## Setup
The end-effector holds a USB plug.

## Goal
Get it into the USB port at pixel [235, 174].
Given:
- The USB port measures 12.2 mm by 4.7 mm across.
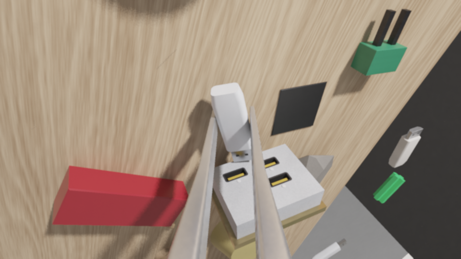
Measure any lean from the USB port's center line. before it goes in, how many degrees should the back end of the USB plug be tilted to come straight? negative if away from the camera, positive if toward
-4°
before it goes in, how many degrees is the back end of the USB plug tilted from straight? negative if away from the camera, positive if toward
+4°
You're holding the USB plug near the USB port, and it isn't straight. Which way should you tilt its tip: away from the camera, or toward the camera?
toward
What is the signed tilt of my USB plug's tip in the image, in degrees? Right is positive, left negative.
10°
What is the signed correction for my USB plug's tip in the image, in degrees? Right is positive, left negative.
-10°
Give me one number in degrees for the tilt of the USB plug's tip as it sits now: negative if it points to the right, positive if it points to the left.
-10°
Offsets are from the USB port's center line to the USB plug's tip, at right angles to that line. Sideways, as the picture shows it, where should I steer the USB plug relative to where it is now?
Further left
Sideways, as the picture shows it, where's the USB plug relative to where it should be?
Too far right
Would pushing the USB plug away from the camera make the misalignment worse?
Yes
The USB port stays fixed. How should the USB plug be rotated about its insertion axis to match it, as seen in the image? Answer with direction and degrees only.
counterclockwise 24 degrees
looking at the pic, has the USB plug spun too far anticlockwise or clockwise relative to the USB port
clockwise
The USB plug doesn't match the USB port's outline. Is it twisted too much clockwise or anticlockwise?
clockwise
